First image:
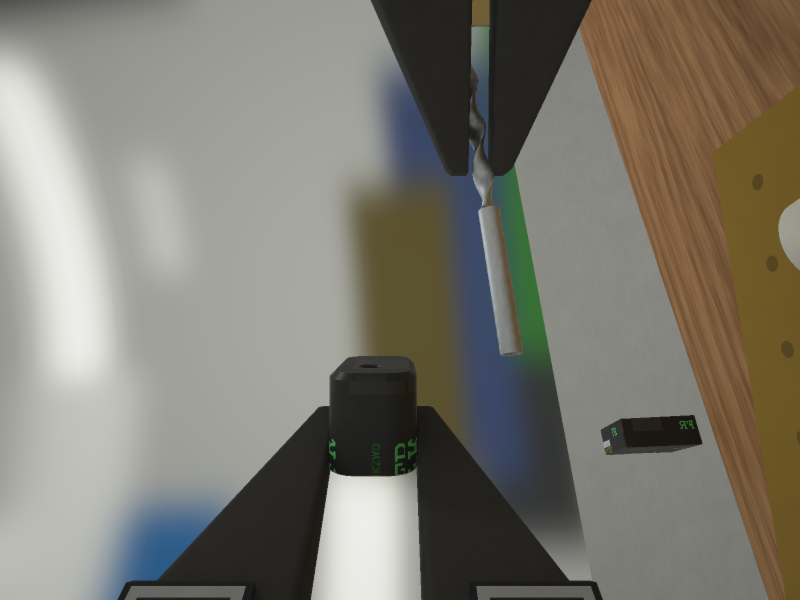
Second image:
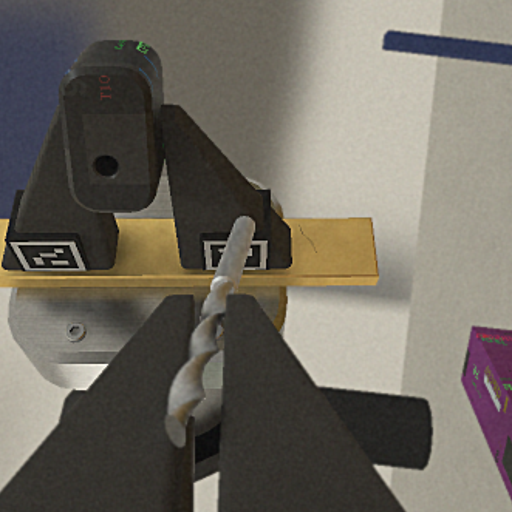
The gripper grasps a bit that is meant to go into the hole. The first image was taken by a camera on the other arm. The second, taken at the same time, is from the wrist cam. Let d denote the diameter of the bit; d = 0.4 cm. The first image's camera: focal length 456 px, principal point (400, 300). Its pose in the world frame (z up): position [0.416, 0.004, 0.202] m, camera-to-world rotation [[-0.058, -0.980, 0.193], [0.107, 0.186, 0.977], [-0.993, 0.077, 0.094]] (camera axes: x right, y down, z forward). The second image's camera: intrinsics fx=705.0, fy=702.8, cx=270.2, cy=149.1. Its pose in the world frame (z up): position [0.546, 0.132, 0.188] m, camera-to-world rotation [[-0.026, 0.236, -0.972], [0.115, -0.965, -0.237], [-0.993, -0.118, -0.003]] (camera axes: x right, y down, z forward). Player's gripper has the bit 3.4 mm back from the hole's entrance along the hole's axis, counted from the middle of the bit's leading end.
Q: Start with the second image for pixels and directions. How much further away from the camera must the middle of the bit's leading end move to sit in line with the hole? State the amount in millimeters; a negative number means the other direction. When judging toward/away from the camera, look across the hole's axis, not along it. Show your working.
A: The second image: leading end at (245, 225), hole at (106, 166)
The first image: leading end at (512, 355), hole at (371, 366)
Let g be the gap along the axis, d the offset away from the second image's camera, and s the offset to the right in the second image
s ≈ 27.3 mm
In the second image it looks 0.7 mm out along the axis: 0.47 g + 0.86 d - 0.19 s = 0.7
In the first image it looks 1.7 mm out along the axis: 0.99 g - 0.13 d - 0.04 s = 1.7
Solving: g = 3.5 mm, d = 4.9 mm
Answer: -4.9
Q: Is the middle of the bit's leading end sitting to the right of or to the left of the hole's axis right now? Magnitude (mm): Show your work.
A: Leading end at (245, 225), hole at (106, 166)
Gap along the axis ≈ 3.4 mm
Pushed straight in, it lands at (245, 216)
Its miss has a component of 145.7 px to the right
Scale that way ≈ 5.33 px/mm
Offset = 145.7 / 5.33 = 27.3 mm
Answer: 27.3 mm right
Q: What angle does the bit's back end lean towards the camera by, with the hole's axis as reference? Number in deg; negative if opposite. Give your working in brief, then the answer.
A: Leading end at (245, 225)
50 mm back along its center line: (196, 369)
If it were straight, that would be at (243, 431)
The difference has a component of 47.7 px nearer to the camera
At about 6.35 px/mm, that's 47.7 / 6.35 = 7.5 mm
Its back end leans asin(7.5 / 50) = 9° that way, so its leading end points further from the camera
Answer: +9
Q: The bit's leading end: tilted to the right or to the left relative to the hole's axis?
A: Right
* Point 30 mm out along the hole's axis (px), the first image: (371, 216)
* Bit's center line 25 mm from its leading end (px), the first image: (490, 221)
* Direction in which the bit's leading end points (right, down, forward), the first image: [0.11, 0.98, -0.19]
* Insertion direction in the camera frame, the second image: [-0.03, -0.41, 0.91]
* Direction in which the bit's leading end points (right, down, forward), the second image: [0.08, -0.24, 0.97]
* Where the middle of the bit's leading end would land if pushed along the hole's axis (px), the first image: (512, 374)
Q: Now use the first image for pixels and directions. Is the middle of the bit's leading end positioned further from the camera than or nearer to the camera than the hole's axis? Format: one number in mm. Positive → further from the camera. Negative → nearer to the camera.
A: -8.5
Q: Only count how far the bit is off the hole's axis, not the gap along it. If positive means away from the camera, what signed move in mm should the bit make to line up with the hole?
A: +8.5 mm
